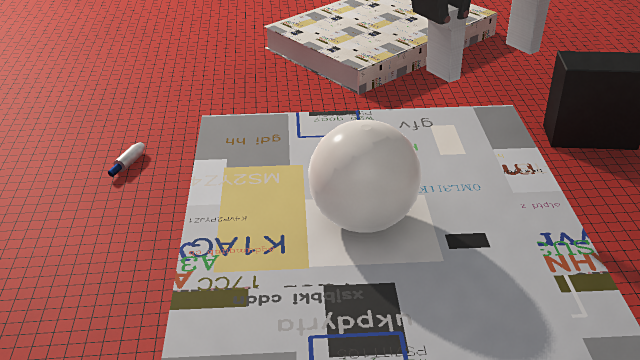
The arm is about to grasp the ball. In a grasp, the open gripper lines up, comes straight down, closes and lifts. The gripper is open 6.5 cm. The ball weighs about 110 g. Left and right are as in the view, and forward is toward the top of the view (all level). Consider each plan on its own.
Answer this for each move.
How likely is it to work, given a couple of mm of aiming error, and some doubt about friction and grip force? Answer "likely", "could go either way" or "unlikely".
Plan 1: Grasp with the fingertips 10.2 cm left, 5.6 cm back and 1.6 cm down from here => unlikely
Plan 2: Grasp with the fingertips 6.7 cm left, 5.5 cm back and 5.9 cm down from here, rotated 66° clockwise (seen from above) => could go either way
